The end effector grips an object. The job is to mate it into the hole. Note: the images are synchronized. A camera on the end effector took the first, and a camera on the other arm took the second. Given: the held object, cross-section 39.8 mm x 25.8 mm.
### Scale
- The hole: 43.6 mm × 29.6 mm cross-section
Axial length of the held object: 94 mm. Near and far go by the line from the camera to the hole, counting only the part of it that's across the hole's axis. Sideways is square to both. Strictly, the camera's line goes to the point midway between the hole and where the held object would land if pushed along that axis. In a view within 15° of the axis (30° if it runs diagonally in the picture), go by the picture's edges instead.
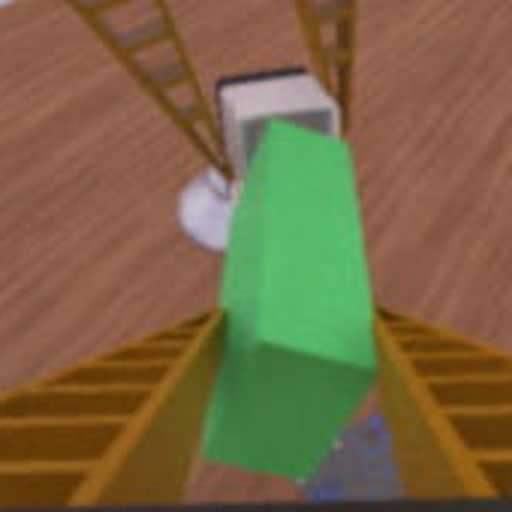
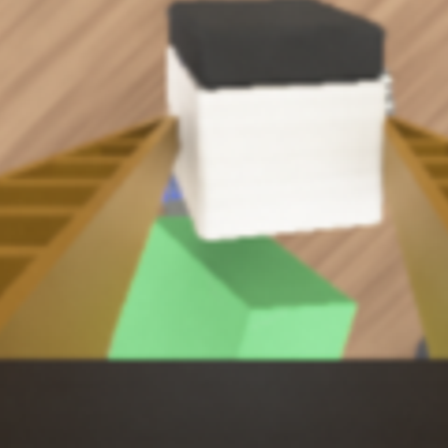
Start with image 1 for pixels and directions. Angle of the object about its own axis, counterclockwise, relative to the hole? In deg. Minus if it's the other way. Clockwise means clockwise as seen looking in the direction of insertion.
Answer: -22
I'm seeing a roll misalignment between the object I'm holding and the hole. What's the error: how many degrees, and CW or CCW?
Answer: 22° CW
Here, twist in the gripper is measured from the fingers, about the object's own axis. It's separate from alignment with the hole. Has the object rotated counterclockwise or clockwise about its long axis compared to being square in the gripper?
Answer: Clockwise
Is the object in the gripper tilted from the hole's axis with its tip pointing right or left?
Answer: Right
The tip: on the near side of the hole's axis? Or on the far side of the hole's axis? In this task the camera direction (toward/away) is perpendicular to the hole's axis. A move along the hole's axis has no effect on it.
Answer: Near side
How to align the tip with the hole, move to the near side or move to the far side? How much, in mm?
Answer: Far side, 6.7 mm
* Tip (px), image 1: [286, 182]
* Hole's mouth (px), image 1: [290, 175]
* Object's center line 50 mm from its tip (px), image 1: [286, 282]
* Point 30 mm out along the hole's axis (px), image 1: [317, 221]
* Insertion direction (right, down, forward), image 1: [-0.28, -0.56, 0.78]
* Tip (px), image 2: [247, 257]
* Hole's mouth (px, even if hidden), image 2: [265, 186]
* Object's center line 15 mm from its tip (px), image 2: [228, 325]
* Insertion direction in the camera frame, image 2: [0.00, -0.99, -0.17]
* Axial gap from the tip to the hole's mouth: 12.8 mm
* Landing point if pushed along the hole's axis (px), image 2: [247, 197]
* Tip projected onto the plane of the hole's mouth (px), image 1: [276, 164]
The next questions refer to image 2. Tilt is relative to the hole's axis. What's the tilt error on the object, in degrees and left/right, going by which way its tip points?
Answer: 16° right
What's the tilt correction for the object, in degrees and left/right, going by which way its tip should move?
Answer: 16° left
